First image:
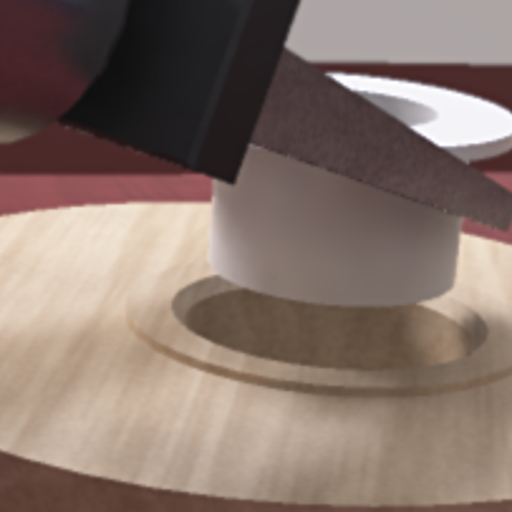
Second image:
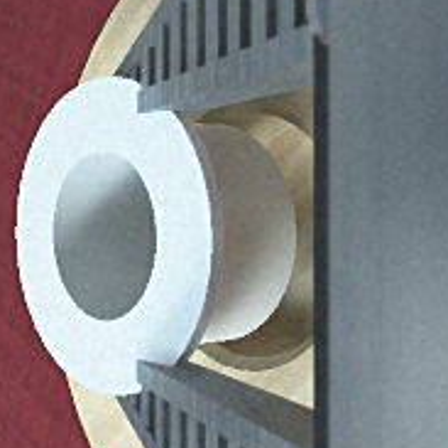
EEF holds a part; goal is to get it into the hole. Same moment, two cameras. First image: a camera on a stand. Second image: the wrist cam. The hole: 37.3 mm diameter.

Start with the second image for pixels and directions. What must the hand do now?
It's lined up and straight, so slide it straight in.
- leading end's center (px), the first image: (331, 268)
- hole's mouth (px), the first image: (329, 315)
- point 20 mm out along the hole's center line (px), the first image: (343, 164)
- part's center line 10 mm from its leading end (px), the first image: (338, 192)
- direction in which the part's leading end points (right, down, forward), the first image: [-0.08, 0.95, 0.31]
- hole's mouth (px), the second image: (239, 235)
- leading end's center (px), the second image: (213, 232)
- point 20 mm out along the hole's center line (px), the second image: (139, 238)
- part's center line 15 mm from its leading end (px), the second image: (135, 234)
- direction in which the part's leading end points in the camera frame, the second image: [0.82, -0.01, 0.57]
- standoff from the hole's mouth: 0.67 cm
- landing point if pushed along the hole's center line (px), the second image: (245, 231)
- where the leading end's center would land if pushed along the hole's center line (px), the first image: (326, 317)
